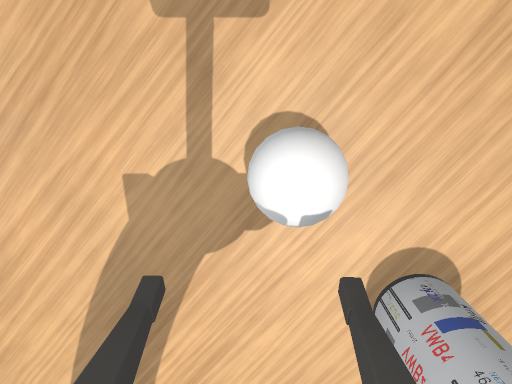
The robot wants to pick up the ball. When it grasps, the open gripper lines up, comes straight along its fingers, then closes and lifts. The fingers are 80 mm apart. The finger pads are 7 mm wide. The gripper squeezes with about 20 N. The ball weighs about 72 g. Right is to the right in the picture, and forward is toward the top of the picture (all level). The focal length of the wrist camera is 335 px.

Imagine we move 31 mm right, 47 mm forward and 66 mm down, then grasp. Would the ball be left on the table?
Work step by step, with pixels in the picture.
Open fingertips: [240, 160] and [371, 160]
Their height above the table: 30 mm
Way in: clear.
The fingers overlap it by 33 mm from their tips.
Width at the pads: 60 mm
Once gripped, the pads press on it about 10° from head-on.
Weight: about 72 g
Center of mass: [297, 177]
The pads can hold that.
Answer: No
